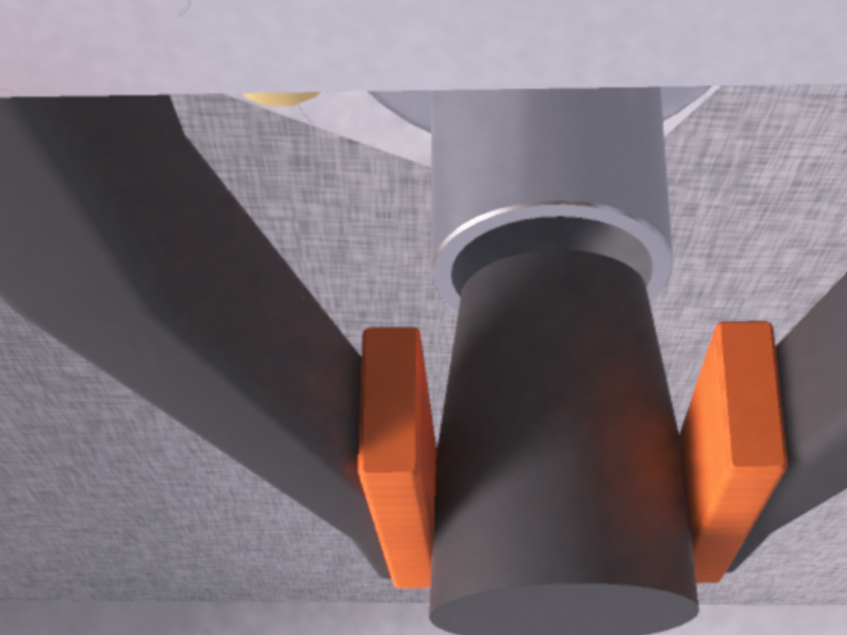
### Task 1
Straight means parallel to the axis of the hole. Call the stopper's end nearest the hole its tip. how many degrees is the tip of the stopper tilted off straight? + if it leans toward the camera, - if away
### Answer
+2.5°

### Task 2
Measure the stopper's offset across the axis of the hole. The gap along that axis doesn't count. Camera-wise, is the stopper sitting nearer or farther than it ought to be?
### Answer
nearer

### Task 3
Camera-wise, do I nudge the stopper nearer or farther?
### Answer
farther
